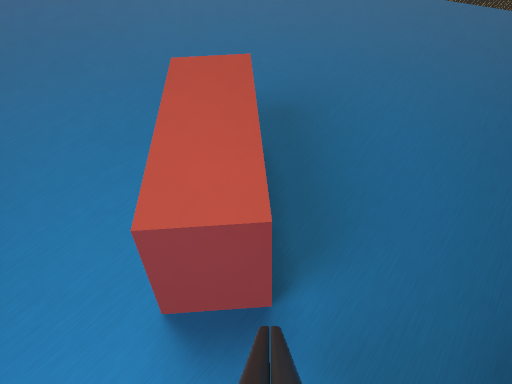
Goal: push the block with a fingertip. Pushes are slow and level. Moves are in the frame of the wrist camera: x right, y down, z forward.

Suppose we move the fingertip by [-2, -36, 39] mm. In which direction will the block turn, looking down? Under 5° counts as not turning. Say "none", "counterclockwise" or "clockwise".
counterclockwise
